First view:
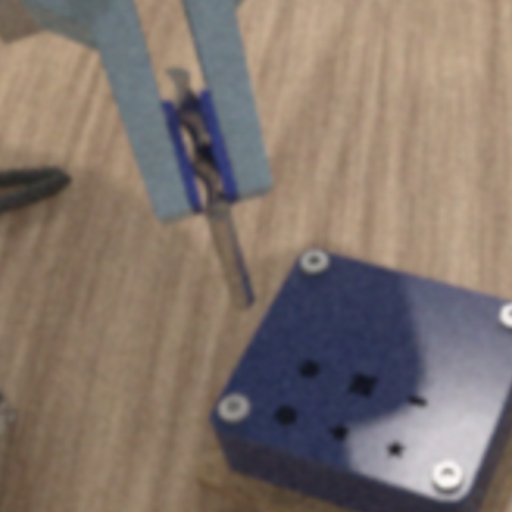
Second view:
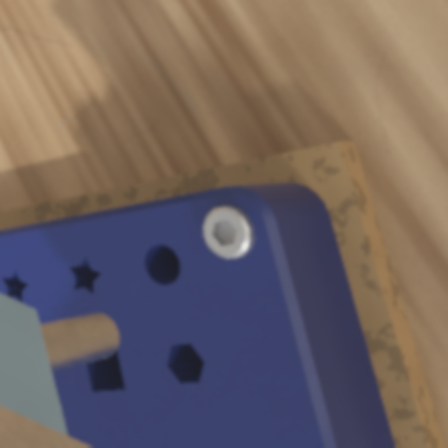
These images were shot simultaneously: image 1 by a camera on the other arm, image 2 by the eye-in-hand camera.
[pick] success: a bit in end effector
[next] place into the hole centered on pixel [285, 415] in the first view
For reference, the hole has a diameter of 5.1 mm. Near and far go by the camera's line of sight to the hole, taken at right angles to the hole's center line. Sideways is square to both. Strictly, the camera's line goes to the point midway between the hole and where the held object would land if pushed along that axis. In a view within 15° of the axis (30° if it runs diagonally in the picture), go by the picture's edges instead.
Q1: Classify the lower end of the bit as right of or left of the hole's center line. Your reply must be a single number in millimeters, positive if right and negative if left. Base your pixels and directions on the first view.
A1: -1.8
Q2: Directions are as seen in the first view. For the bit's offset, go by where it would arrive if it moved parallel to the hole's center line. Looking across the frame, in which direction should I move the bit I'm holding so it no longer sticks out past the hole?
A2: To the right.
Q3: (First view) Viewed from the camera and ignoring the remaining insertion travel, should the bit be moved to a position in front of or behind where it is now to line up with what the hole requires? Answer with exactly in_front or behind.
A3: in_front
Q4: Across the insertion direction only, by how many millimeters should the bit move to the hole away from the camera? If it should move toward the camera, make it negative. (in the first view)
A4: -9.0 mm
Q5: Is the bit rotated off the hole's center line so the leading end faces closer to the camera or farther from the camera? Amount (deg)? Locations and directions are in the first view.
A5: closer, 1°
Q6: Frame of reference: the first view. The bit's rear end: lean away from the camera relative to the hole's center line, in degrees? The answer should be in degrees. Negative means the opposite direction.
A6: +1
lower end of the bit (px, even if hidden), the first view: [244, 302]
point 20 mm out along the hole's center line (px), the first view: [270, 359]
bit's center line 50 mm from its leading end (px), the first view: [186, 102]
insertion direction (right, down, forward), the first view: [0.06, 0.47, 0.88]
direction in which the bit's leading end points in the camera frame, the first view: [0.06, 0.47, 0.88]
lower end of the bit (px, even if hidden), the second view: [102, 334]
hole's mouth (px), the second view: [162, 264]
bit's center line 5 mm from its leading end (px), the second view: [76, 340]
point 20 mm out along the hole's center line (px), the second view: [75, 278]
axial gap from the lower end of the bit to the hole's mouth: 27.5 mm
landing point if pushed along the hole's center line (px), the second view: [224, 307]
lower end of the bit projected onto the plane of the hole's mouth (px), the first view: [267, 383]
